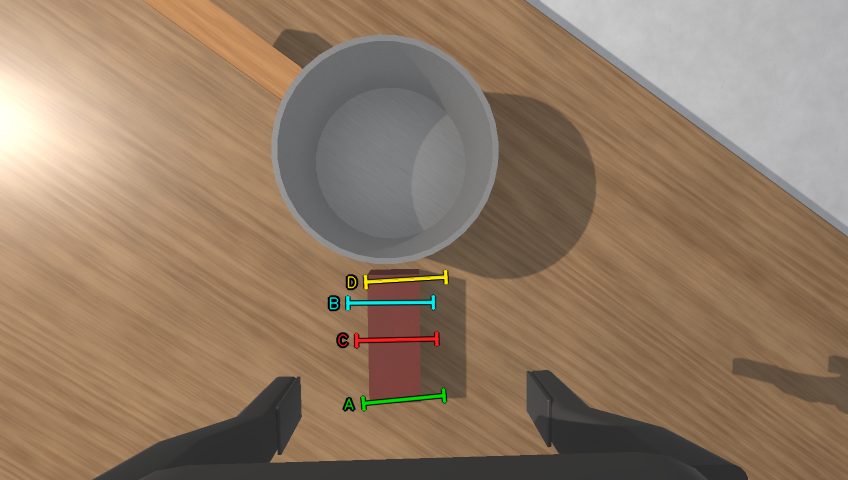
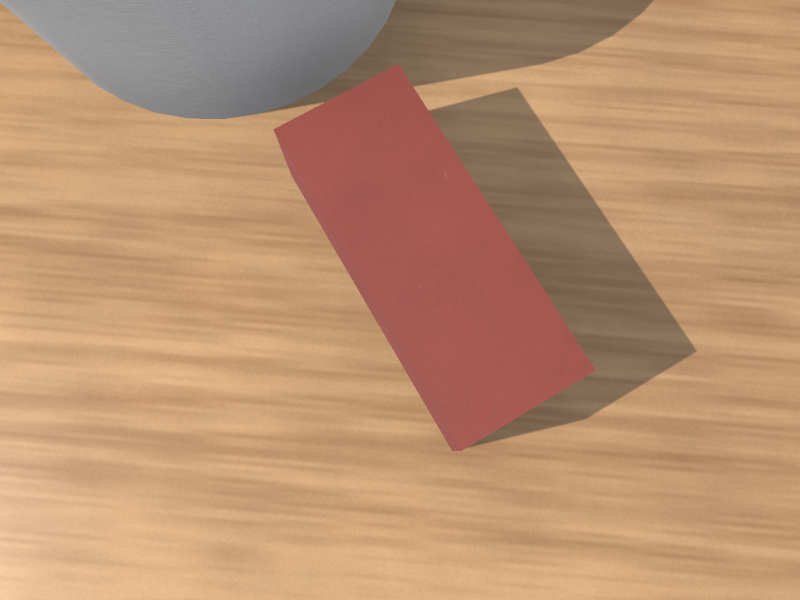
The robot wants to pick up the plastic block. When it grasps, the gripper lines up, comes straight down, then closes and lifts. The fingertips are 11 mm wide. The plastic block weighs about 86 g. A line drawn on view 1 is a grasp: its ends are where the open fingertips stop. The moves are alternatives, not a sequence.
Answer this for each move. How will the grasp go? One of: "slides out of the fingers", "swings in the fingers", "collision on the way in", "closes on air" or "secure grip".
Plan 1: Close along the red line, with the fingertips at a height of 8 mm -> secure grip
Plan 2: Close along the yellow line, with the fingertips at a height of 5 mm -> secure grip
